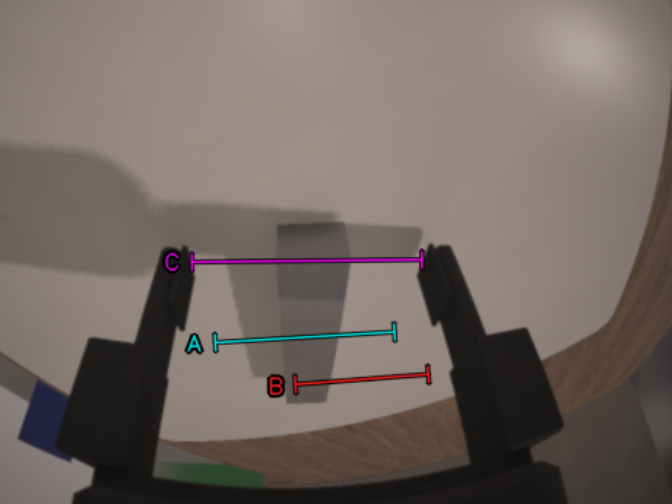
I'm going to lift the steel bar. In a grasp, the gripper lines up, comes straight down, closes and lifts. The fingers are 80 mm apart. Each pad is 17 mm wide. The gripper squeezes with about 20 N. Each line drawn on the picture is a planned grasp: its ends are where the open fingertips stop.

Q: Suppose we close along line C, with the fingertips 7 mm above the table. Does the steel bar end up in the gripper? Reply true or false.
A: true
